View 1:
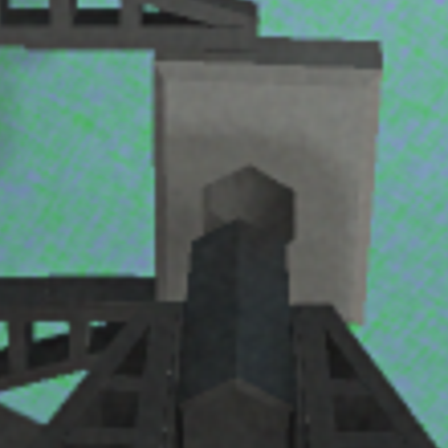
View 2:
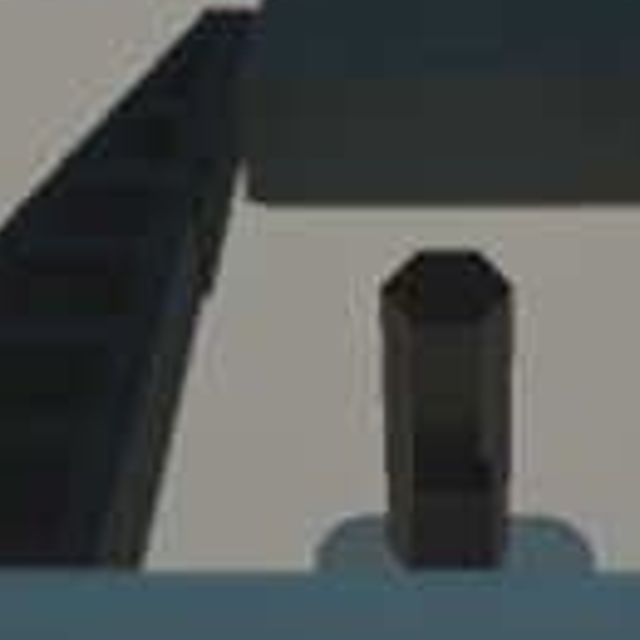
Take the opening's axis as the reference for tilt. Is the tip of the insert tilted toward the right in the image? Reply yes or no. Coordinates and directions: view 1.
no
